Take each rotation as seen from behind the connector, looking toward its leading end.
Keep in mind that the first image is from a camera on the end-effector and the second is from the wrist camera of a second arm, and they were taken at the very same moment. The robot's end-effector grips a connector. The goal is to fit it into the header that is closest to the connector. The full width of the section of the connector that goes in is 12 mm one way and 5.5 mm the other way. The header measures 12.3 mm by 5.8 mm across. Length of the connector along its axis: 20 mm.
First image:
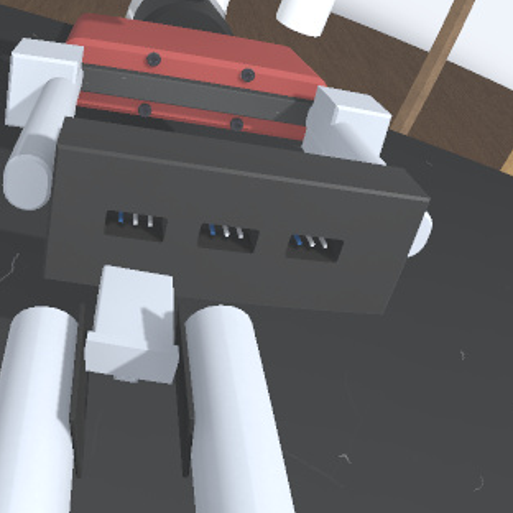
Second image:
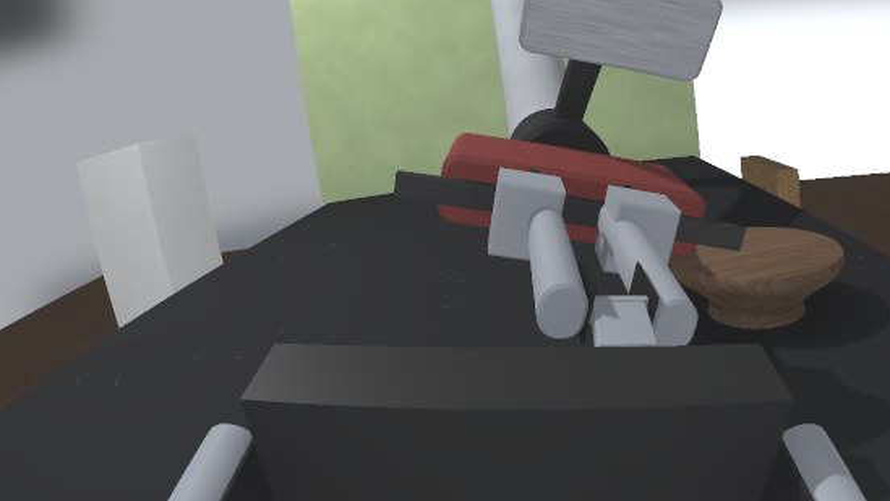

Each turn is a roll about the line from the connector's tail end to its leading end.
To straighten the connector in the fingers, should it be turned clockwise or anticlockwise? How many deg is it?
anticlockwise, 11°
